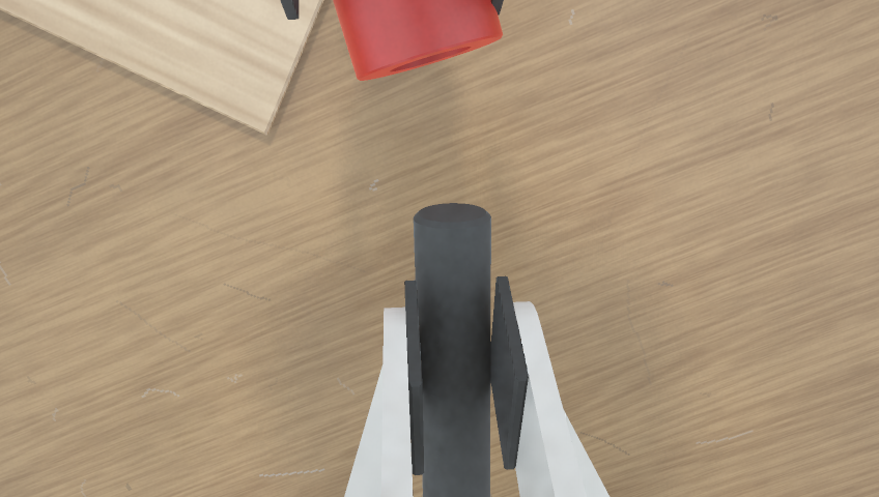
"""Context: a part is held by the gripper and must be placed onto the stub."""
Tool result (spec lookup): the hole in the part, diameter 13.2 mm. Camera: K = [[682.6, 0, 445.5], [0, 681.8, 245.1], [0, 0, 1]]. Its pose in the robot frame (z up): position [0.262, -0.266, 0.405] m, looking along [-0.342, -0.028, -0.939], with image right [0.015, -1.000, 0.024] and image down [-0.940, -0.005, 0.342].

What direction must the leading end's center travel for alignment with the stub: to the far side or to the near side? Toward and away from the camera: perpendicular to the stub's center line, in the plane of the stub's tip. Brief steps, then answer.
Leading end at [430, 59], stub at [452, 212]
Gap along the axis ≈ 22.7 mm
Pushed straight on, it lands at [433, 201]
Its miss has a component of 11.6 px to the far side
Scale that way ≈ 1.7 px/mm
Offset = 11.6 / 1.7 = 6.8 mm
Answer: Near side

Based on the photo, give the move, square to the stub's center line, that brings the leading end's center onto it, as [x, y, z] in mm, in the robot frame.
[0.2, -2.8, 6.9]

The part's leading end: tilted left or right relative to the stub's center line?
Right

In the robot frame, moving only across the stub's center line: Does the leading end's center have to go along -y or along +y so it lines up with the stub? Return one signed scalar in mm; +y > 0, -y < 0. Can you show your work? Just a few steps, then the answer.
Move right ≈ 2.9 mm, along [0.03, -1.00, 0.01]
Move to the far side ≈ -6.8 mm, along [-0.02, -0.01, -1.00]
y: 2.9 × -1.0 + -6.8 × -0.01 = -2.8 mm
Answer: -2.8

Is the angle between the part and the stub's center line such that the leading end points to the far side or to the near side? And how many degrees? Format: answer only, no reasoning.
8° to the near side

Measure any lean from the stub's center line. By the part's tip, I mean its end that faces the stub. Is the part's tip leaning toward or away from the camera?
It's leaning toward the camera.

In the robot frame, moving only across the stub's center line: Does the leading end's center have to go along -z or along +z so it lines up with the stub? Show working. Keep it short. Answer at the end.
Move right ≈ 2.9 mm, along [0.03, -1.00, 0.01]
Move to the far side ≈ -6.8 mm, along [-0.02, -0.01, -1.00]
z: 2.9 × 0.01 + -6.8 × -1.0 = 6.8 mm
Answer: +z
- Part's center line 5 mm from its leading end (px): [421, 26]
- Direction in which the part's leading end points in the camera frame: [0.28, 0.94, 0.20]
